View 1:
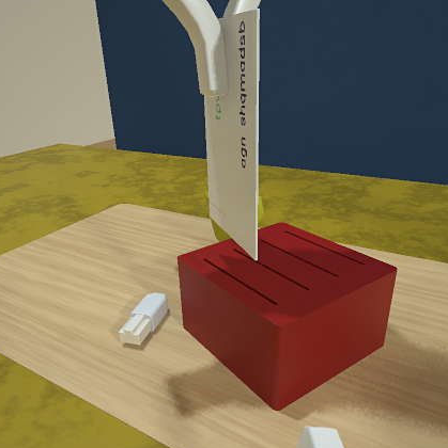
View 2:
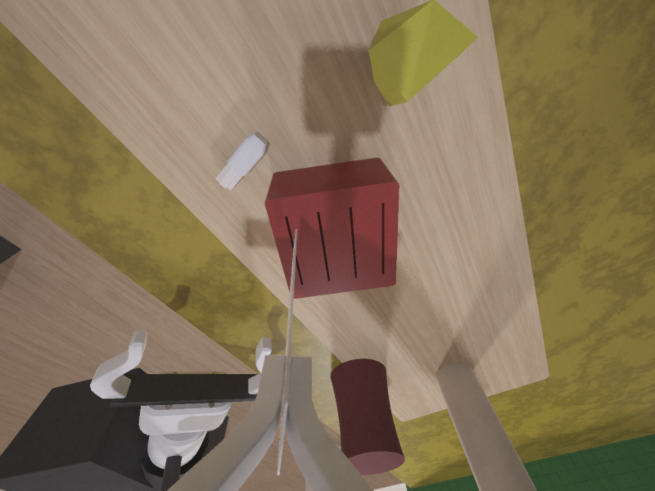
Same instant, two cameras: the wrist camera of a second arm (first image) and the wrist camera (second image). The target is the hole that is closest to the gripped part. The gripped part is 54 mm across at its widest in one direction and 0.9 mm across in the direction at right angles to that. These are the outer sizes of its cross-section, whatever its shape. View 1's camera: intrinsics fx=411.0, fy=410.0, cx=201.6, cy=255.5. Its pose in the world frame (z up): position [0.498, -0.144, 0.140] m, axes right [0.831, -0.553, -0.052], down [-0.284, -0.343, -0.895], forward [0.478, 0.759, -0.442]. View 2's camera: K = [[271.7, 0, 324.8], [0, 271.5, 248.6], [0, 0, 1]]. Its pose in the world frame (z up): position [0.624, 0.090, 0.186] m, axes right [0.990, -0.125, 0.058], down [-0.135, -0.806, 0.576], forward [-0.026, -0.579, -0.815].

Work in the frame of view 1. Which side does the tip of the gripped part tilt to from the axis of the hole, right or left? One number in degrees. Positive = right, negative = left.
0
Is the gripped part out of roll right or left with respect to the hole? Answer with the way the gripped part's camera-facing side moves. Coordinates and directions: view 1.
Left
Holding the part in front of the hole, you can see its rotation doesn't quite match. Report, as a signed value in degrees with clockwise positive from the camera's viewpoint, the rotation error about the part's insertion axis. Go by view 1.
+15 degrees
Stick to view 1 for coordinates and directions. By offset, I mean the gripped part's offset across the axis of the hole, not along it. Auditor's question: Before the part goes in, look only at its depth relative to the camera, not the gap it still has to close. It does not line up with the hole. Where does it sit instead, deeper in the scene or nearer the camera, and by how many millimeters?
Deeper in the scene, 3 mm
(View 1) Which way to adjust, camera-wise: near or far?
Near.
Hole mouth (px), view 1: (236, 279)
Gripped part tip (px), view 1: (230, 236)
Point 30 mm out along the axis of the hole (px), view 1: (235, 219)
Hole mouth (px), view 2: (294, 253)
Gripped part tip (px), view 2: (292, 269)
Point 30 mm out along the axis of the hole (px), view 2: (293, 285)
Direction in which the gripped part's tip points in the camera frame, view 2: [-0.06, -0.58, 0.82]
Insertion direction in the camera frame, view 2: [-0.06, -0.58, 0.82]
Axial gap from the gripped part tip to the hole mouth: 21 mm
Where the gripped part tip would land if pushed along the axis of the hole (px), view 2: (293, 248)
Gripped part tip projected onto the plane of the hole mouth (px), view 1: (231, 276)
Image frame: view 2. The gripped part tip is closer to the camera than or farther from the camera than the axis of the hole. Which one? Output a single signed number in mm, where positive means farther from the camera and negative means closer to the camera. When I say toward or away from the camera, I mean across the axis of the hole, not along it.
-4
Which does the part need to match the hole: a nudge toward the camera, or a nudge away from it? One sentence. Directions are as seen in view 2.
It needs a nudge away from the camera.
